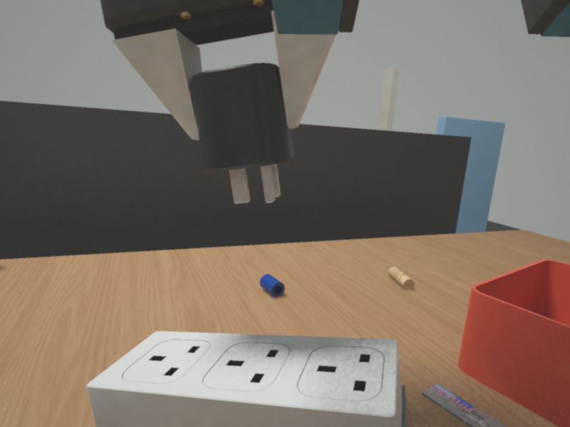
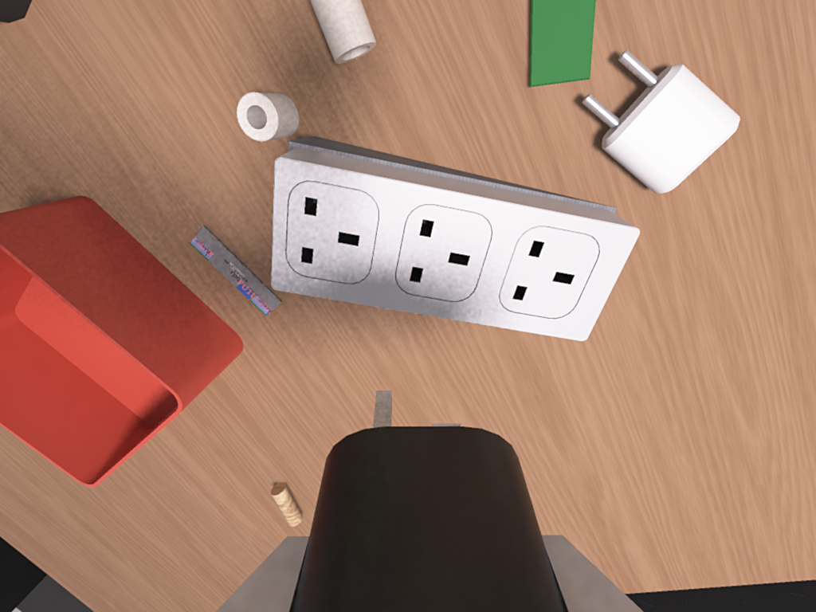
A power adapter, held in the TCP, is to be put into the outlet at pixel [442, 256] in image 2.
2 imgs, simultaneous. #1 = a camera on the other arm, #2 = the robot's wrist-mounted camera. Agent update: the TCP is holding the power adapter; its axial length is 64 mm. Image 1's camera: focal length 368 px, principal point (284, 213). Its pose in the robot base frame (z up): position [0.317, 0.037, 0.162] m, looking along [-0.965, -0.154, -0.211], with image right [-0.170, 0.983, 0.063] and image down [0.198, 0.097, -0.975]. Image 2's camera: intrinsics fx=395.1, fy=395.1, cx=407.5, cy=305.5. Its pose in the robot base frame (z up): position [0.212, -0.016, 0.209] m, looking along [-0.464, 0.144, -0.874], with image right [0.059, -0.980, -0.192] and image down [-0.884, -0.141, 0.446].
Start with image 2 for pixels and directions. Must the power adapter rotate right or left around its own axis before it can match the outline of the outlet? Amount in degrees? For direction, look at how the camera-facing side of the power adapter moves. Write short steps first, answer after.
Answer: Across its leading end, its midline runs from (378, 427) to (460, 427)
Matched to the outlet, that would run from (379, 421) to (458, 433)
So it's rolled about 11° left
So: Right, 11°
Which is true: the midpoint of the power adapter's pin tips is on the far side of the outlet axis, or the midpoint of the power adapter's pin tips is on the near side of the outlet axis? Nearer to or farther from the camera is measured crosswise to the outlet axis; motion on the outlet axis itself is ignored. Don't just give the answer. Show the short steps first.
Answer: Image 2: leading end at (419, 427), outlet at (442, 256)
Image 1: leading end at (256, 201), outlet at (248, 364)
Let g be the gap along the axis, d the offset away from image 2's camera, and s the offset to the right in image 2
s ≈ -14.4 mm
In image 2 it looks 45.6 mm out along the axis: 0.38 g + 0.92 d + 0.1 s = 45.6
In image 1 it looks 78.2 mm out along the axis: 0.87 g + 0.49 d + 0.09 s = 78.2
Solving: g = 81.5 mm, d = 17.4 mm
So: Far side
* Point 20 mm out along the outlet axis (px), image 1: (242, 328)
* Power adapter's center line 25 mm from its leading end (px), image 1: (249, 153)
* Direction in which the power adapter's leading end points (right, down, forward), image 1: [0.13, 0.98, 0.15]
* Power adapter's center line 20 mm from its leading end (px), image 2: (421, 491)
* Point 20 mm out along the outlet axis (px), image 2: (446, 275)
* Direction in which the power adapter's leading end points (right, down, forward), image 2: [0.00, -0.49, 0.87]
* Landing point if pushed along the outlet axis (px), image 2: (414, 293)
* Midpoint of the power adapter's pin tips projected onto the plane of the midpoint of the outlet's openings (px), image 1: (276, 344)
